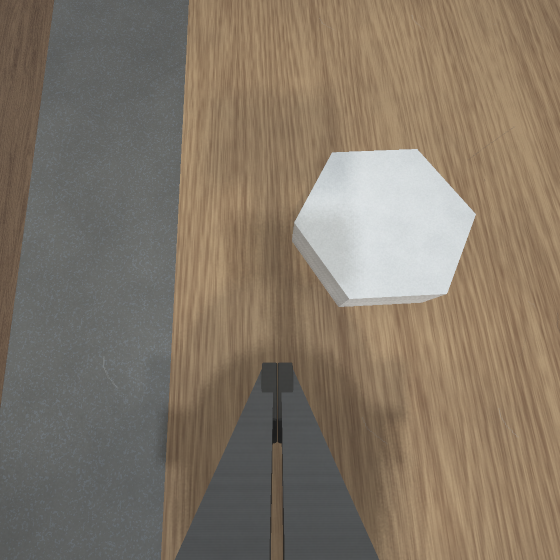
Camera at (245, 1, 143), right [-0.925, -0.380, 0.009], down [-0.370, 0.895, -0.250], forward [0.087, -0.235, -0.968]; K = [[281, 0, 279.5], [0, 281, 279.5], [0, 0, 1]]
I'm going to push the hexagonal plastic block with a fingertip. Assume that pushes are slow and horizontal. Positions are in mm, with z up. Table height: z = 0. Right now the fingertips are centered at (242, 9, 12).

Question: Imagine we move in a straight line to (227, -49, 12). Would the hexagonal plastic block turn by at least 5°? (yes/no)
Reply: no
